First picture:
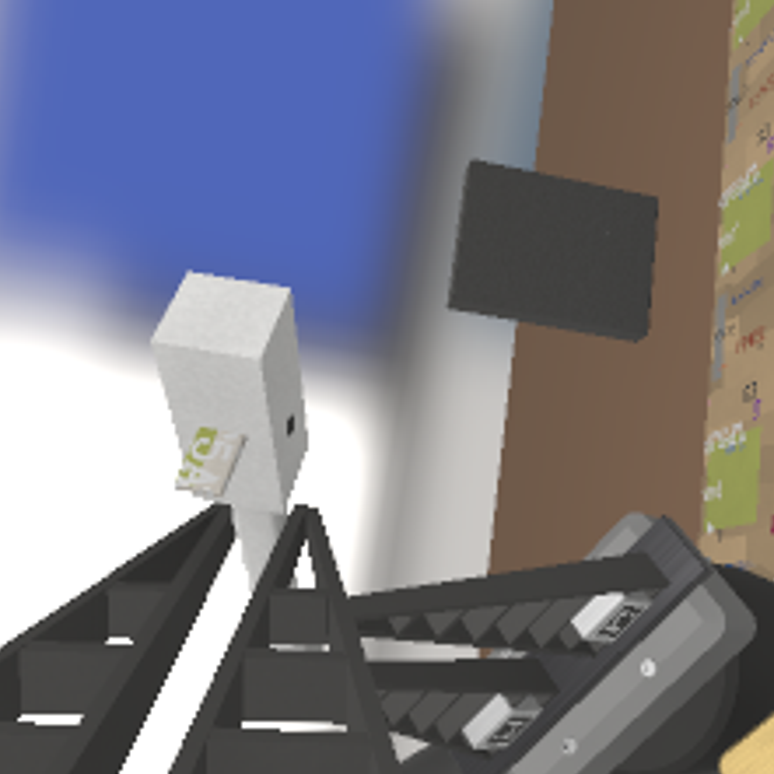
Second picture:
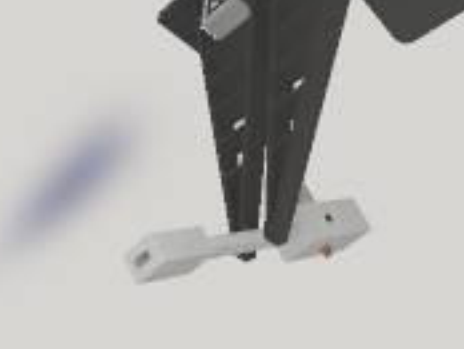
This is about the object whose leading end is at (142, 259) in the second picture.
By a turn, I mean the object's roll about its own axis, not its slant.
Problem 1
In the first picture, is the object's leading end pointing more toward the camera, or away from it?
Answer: away
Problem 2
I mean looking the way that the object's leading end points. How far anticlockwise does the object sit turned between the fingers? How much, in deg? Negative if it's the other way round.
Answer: -9
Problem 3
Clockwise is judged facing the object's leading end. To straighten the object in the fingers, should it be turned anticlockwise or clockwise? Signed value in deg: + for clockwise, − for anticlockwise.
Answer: 9
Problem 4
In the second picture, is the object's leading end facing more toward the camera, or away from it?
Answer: toward
